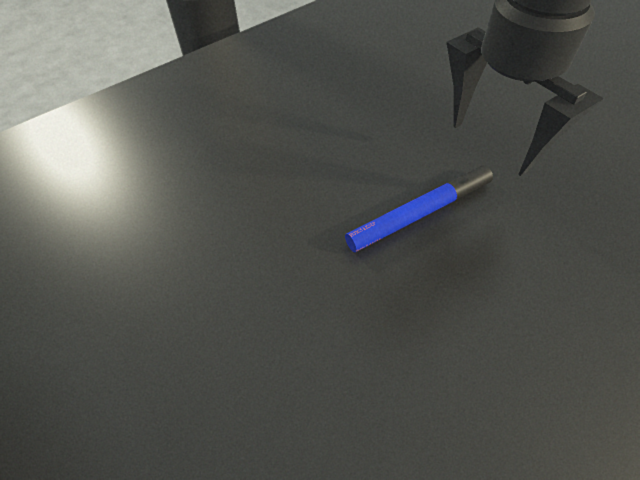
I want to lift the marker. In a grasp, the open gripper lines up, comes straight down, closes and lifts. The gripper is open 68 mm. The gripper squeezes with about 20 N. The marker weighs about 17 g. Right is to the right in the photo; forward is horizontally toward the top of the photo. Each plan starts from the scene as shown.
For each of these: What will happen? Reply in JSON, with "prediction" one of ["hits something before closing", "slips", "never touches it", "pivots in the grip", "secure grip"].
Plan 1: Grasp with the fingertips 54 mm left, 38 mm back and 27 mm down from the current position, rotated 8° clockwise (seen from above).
{"prediction": "secure grip"}
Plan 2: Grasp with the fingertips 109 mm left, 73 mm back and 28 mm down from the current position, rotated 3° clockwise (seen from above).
{"prediction": "secure grip"}
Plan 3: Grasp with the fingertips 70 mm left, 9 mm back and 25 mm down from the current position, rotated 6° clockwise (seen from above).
{"prediction": "hits something before closing"}
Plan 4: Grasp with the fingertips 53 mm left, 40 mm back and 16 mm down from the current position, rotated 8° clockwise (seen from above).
{"prediction": "never touches it"}
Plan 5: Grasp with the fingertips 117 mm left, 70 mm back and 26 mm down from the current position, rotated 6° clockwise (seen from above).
{"prediction": "secure grip"}
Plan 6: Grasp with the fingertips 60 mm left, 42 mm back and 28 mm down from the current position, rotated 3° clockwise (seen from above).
{"prediction": "secure grip"}
